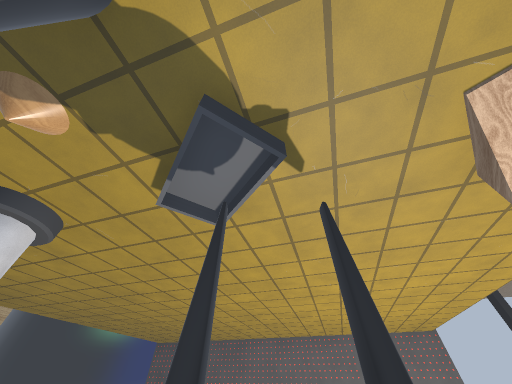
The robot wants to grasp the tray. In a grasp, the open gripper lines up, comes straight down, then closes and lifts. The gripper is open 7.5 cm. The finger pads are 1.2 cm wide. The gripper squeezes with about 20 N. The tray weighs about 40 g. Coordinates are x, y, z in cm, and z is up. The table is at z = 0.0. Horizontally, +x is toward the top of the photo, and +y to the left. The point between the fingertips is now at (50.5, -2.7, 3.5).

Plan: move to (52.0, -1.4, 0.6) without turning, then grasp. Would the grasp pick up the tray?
Yes
